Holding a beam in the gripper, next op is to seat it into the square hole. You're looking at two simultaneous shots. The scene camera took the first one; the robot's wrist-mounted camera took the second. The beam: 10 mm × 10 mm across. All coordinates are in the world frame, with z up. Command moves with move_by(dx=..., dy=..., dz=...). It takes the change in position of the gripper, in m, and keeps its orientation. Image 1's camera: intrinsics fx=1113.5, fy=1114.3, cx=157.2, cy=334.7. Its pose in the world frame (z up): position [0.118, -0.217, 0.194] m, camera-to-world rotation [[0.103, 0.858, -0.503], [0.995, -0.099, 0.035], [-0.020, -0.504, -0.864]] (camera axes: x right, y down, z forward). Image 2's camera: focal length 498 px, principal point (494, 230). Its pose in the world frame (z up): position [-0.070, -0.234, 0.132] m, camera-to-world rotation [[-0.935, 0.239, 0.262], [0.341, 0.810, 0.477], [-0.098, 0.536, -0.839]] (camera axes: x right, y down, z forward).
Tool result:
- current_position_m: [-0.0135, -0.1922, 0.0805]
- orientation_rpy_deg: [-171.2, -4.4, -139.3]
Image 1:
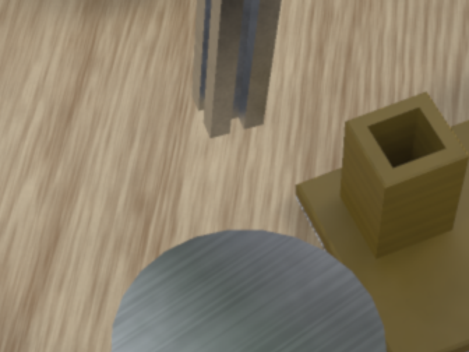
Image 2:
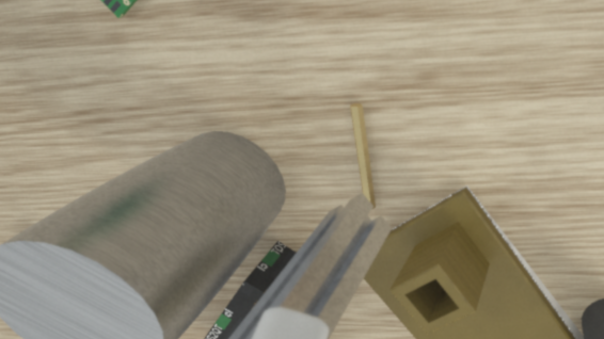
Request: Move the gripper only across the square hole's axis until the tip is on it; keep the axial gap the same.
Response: move_by(dx=0.0009, dy=0.0330, dz=0.0029)
